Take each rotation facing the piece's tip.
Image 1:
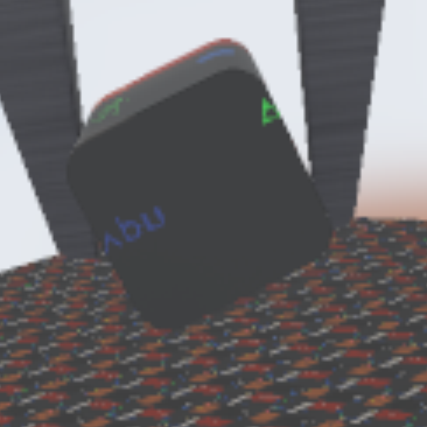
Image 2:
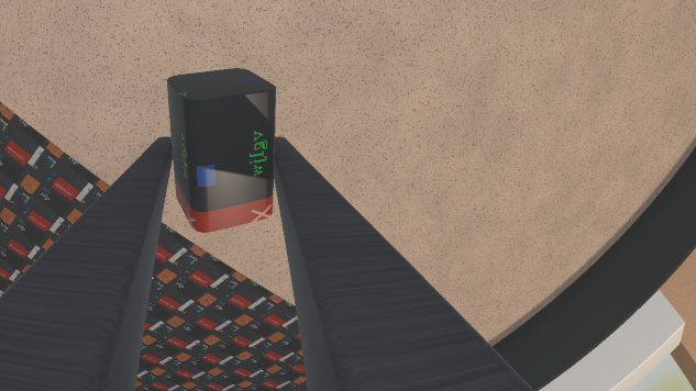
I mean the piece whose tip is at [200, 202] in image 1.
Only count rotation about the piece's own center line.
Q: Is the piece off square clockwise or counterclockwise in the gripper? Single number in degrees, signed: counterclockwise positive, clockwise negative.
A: +20
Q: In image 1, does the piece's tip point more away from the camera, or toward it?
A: toward
